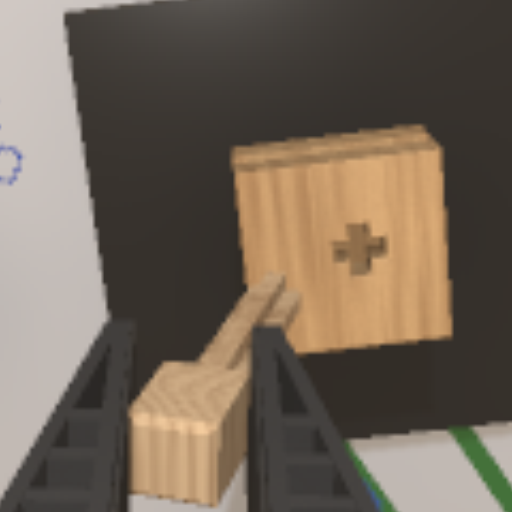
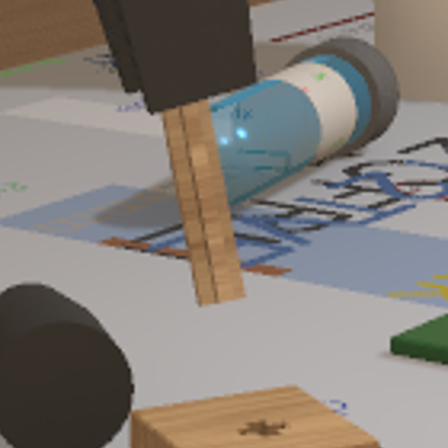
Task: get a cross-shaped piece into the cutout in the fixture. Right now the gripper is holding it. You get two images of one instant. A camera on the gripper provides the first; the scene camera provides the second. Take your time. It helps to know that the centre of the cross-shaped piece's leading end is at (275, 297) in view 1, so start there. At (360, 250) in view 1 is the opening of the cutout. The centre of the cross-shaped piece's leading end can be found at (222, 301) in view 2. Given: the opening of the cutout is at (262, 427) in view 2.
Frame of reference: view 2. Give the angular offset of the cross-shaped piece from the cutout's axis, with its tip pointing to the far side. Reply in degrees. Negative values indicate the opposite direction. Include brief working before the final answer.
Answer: If it were straight, the cross-shaped piece would be seen about 74° from end-on
It's seen about 88° from end-on
Its tail end leans 88 - 74 = 14° to the far side, so its tip points to the near side
=> -14
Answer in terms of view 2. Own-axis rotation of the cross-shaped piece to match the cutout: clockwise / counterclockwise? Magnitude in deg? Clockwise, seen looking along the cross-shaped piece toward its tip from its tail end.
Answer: 9° counterclockwise
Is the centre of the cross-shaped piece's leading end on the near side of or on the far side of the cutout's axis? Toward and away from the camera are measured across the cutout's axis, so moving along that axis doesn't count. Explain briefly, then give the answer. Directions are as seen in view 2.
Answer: View 2: tip at (222, 301), cutout at (262, 427)
View 1: tip at (275, 297), cutout at (360, 250)
Let g be the gap along the axis, d the offset away from view 2's camera, and s the offset to the right in view 2
s ≈ -5.8 mm
In view 2 it looks 20.2 mm out along the axis: 0.95 g + 0.32 d = 20.2
In view 1 it looks -13.4 mm across the axis (right is positive): -0.77 d + 0.64 s = -13.4
Solving: g = 17.0 mm, d = 12.6 mm
=> Far side
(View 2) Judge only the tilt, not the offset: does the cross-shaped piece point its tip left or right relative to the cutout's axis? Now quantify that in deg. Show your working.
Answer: Tip at (222, 301)
30 mm back along its center line: (186, 116)
If it were straight, that would be at (216, 117)
The difference has a component of 31.0 px left
At about 6.36 px/mm, that's 31.0 / 6.36 = 4.9 mm
Its tail end leans asin(4.9 / 30) = 9° that way, so its tip points right
=> 9° right
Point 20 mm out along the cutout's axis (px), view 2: (259, 305)
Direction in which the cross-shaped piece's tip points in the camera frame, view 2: [0.19, 0.98, 0.06]
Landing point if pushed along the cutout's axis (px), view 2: (224, 403)
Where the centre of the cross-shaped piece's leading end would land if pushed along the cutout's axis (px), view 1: (270, 264)
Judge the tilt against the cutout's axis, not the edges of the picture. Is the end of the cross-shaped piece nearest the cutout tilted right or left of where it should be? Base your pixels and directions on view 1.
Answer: right
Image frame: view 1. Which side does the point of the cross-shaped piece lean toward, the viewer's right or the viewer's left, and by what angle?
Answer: The viewer's right, 17°
